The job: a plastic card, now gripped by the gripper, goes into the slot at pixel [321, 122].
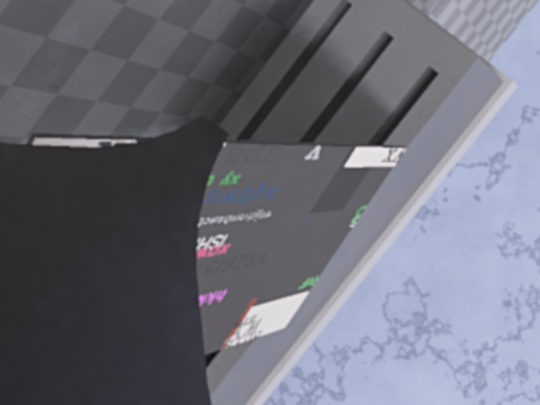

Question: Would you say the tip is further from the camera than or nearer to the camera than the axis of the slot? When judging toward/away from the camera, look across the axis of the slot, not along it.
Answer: Nearer
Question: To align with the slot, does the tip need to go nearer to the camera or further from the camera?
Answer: Further
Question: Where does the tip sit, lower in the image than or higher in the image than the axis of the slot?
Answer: Lower
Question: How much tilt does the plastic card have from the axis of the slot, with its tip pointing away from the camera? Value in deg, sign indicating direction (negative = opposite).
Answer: -13
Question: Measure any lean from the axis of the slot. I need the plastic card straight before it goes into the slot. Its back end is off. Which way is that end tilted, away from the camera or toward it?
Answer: Away from the camera.
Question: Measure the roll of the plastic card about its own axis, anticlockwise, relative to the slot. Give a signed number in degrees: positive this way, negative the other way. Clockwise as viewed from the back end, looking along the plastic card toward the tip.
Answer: 1
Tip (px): [342, 240]
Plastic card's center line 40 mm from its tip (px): [217, 263]
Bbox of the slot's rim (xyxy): [250, 30, 394, 212]
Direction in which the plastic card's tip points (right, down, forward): [0.54, 0.13, 0.83]
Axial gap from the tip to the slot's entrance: 6.3 mm
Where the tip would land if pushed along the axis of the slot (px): [351, 237]
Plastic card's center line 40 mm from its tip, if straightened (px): [258, 262]
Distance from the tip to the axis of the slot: 29.1 mm
